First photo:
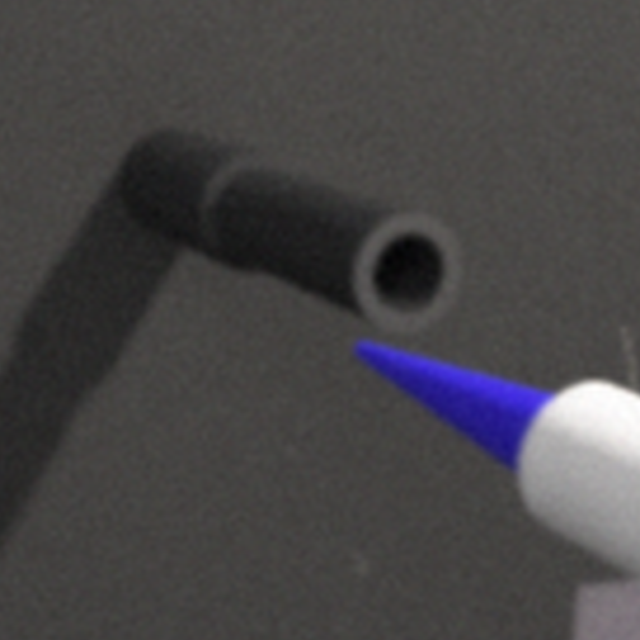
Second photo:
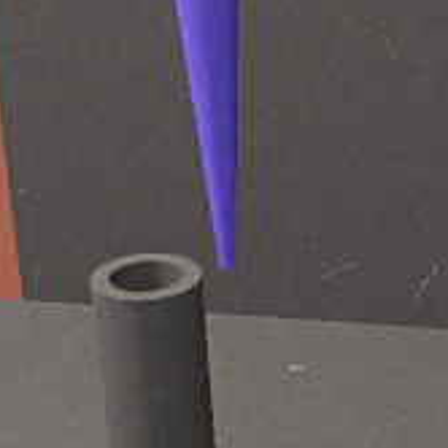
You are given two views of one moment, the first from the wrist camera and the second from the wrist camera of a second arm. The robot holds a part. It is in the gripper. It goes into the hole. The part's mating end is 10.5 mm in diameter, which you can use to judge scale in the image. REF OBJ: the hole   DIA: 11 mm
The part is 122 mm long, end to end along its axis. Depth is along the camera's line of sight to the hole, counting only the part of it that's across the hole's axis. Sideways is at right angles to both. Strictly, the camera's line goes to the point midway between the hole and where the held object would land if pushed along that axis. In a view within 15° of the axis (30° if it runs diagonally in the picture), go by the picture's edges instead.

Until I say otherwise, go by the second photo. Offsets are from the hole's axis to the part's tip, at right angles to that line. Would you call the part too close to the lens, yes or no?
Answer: Yes
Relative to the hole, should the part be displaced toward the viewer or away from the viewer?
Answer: Away from the viewer
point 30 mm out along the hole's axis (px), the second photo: [127, 78]
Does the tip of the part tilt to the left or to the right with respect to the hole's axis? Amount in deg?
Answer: 0°
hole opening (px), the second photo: [145, 276]
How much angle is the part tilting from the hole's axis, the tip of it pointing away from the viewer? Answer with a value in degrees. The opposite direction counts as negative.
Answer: 0
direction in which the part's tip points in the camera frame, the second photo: [0.06, 0.85, 0.52]
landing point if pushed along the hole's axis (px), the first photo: [356, 347]
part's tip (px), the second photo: [228, 266]
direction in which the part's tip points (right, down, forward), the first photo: [-0.55, -0.19, 0.82]
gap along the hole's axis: 0.0016 m
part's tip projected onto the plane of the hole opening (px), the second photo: [229, 276]
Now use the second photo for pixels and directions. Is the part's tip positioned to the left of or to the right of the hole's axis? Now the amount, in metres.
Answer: 0.0121 m right
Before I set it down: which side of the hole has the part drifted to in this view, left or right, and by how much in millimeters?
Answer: Right, 12.1 millimeters
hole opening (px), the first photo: [409, 273]
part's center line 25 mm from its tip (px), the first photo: [450, 394]
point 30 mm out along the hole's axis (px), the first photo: [524, 317]
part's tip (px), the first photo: [361, 350]
